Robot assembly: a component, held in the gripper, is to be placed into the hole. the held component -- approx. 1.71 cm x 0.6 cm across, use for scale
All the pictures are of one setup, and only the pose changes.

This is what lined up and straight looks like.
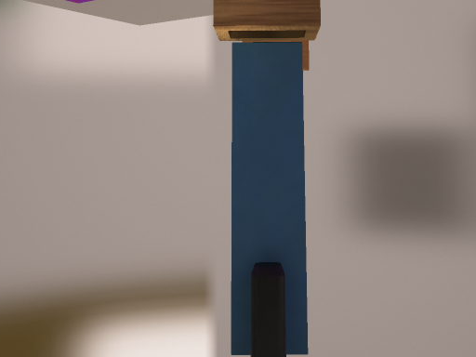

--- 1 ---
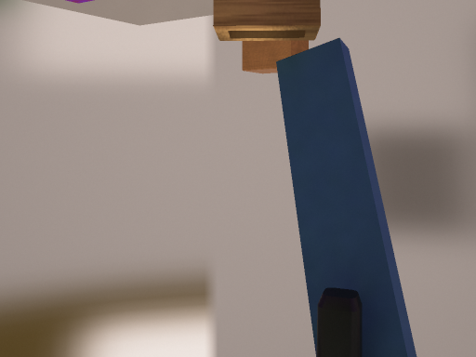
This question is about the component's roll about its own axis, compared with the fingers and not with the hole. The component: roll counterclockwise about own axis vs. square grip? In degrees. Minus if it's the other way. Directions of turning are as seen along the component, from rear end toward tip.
7.2
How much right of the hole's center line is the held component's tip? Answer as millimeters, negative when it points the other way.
11.0
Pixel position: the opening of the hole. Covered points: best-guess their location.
(267, 34)

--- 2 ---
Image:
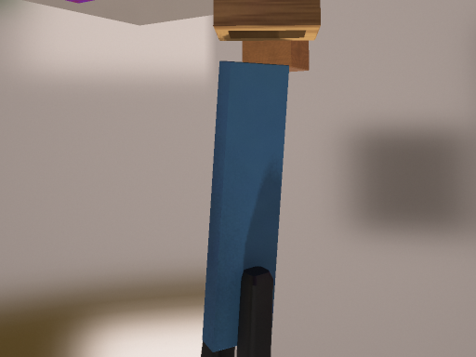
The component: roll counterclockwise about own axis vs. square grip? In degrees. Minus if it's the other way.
9.5
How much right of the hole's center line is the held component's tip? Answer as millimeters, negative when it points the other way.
-3.1
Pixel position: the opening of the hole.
(267, 34)

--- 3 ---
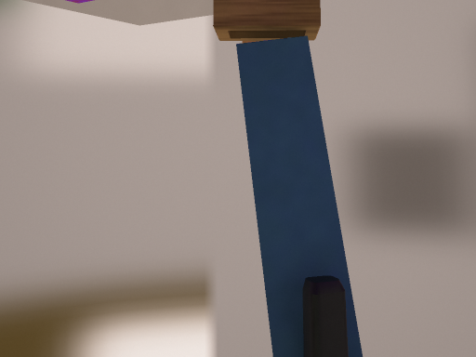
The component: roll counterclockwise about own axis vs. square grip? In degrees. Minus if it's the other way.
17.5
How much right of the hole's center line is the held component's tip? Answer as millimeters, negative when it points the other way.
1.1
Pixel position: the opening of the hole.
(267, 34)

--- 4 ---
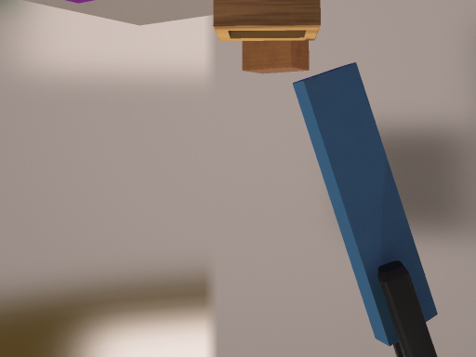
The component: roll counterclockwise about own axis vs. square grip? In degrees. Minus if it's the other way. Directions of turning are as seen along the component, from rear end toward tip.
-24.3
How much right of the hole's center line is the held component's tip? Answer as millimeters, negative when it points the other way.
14.5
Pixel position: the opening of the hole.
(267, 34)

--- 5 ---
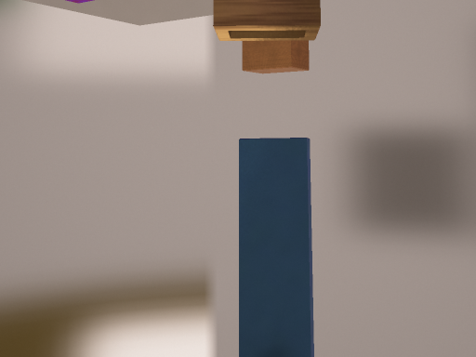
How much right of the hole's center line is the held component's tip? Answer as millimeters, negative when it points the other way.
1.7
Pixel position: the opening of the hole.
(267, 34)

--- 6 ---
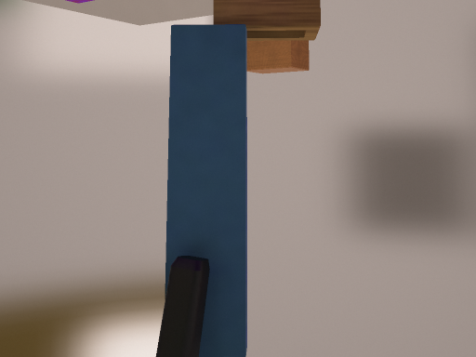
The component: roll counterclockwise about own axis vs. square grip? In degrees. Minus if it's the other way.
-19.6
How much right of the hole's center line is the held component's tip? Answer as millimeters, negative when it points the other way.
-13.8
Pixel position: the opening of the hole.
(267, 34)

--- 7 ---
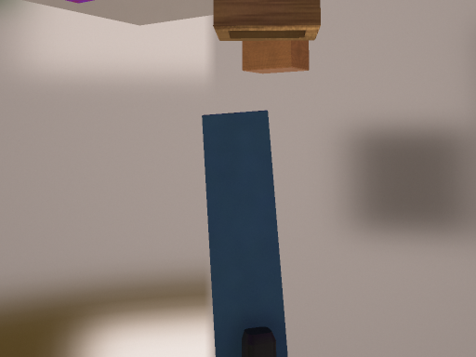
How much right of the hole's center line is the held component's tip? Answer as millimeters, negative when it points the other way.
-8.2
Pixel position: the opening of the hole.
(267, 34)
